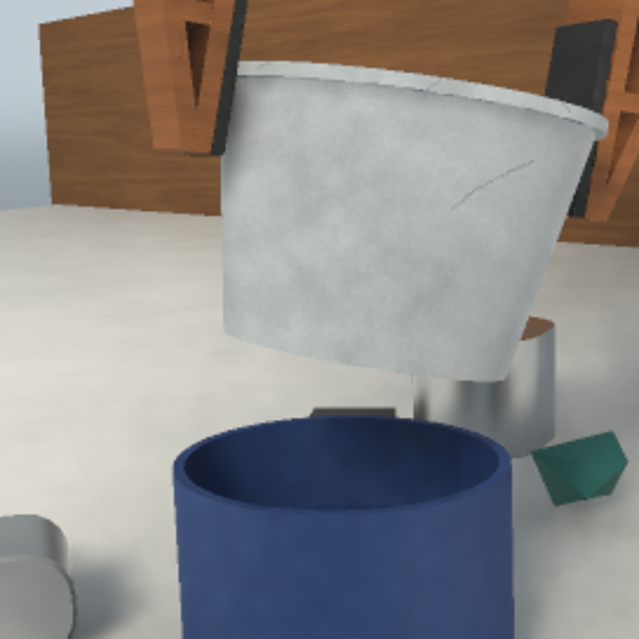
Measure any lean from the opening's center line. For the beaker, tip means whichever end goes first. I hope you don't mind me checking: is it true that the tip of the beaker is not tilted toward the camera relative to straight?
No
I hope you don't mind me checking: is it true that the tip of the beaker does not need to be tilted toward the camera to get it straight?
Yes
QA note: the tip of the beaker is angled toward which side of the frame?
Left
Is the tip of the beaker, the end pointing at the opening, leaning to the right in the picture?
No
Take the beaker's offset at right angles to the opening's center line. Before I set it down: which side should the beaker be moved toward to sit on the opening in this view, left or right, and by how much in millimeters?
Left, 4.5 millimeters
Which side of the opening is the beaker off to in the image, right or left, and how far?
Right, 4.5 mm
